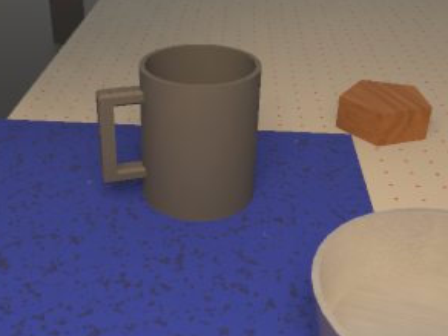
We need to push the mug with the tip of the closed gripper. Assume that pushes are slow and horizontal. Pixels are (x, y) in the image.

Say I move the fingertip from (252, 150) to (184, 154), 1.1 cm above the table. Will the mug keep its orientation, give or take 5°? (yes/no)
no
